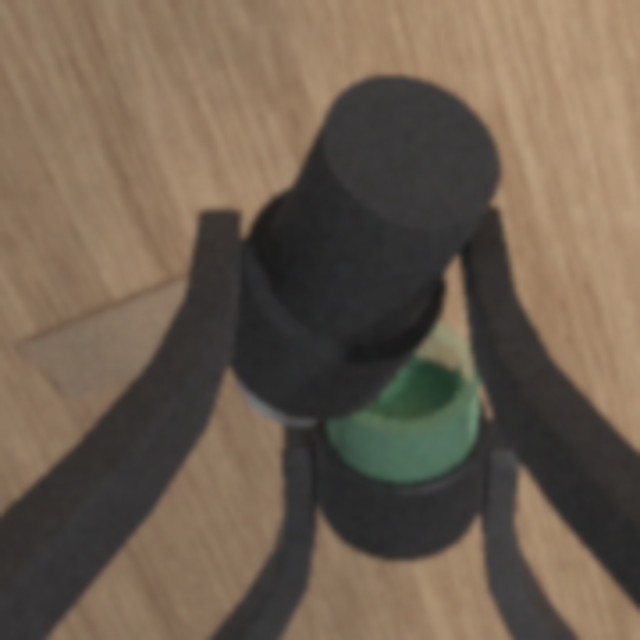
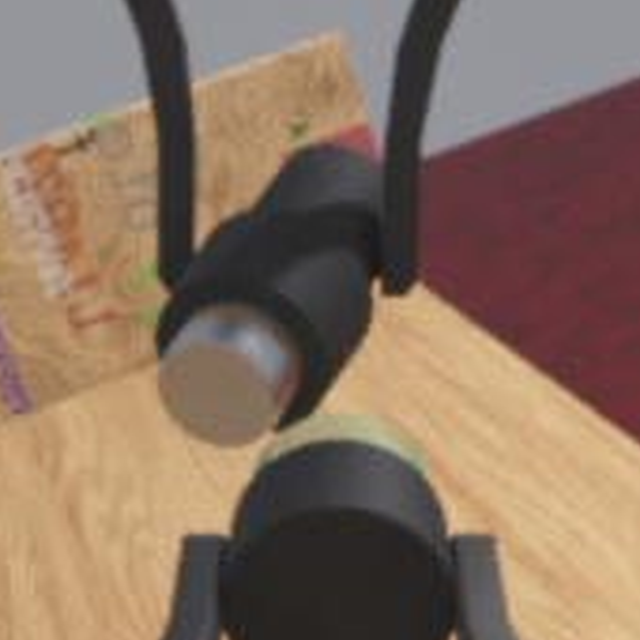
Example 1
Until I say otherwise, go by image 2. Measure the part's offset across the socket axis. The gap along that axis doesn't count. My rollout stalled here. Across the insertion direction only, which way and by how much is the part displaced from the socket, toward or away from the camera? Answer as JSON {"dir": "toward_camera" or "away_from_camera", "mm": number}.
{"dir": "toward_camera", "mm": 6}
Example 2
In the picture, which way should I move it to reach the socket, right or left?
right
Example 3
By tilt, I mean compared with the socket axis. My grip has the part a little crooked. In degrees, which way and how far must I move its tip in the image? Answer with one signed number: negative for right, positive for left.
-16.1°
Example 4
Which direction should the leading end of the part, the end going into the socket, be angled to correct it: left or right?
right
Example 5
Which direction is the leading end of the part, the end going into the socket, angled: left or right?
left
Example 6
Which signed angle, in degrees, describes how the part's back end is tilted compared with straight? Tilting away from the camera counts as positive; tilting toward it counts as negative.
-12.1°
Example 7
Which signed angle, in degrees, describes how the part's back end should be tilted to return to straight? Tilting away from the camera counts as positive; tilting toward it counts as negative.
+12.1°
